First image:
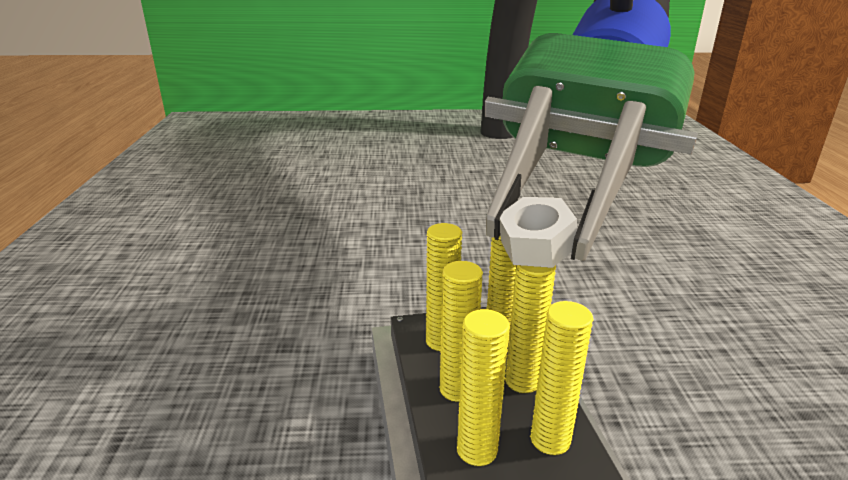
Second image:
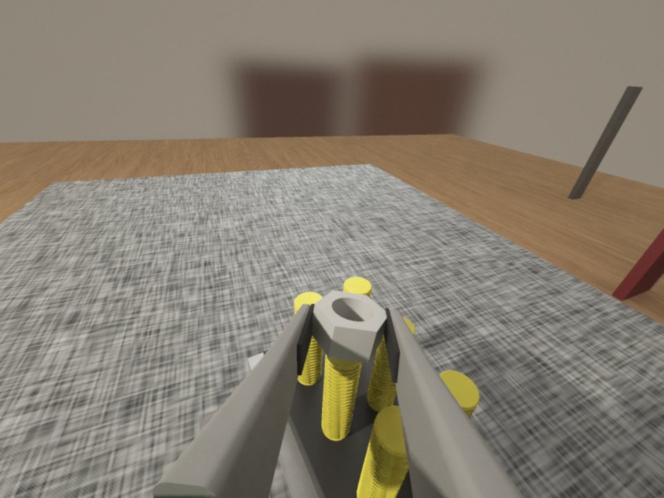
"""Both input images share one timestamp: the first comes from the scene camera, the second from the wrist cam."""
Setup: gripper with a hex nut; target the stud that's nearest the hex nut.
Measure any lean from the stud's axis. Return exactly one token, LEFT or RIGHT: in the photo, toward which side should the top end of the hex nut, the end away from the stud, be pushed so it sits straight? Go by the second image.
LEFT
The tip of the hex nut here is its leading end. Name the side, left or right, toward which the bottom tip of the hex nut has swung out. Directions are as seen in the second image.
left
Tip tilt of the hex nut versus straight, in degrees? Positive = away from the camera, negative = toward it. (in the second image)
-13°
